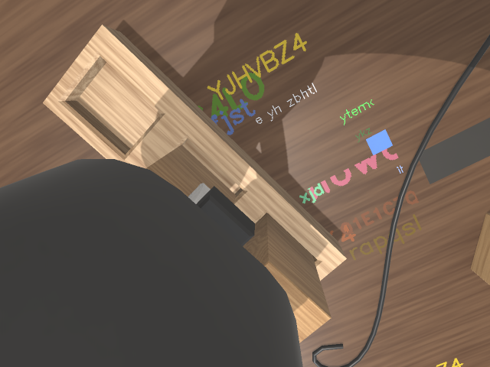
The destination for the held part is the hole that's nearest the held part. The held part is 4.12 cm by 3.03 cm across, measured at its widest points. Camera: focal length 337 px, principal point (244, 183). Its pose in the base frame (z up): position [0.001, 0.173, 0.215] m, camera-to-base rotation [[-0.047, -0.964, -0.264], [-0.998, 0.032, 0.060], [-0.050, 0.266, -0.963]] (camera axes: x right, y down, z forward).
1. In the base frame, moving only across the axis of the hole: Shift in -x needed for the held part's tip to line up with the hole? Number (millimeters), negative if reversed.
0.1
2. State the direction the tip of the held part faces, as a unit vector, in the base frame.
[0.00, 0.00, -1.00]
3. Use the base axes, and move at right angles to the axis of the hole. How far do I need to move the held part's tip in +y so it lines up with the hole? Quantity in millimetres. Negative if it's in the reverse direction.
-1.3
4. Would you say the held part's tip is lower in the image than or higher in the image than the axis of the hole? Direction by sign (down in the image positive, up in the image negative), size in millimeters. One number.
-0.1
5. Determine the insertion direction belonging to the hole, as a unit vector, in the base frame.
[0.00, 0.00, -1.00]
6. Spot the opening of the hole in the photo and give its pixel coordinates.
(196, 184)
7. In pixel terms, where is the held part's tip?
(191, 188)
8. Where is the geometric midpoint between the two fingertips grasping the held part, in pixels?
(164, 230)
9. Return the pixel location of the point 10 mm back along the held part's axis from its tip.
(187, 193)
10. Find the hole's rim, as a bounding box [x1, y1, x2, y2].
[149, 138, 243, 228]
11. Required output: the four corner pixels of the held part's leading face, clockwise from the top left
(181, 145), (234, 195), (200, 228), (148, 182)
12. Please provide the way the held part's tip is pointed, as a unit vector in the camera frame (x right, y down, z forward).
[0.05, -0.27, 0.96]
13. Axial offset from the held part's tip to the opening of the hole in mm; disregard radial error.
8.0 mm
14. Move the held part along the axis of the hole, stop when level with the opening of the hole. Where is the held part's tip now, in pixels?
(194, 184)
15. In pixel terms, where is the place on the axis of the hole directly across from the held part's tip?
(193, 188)
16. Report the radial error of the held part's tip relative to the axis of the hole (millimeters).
1.3
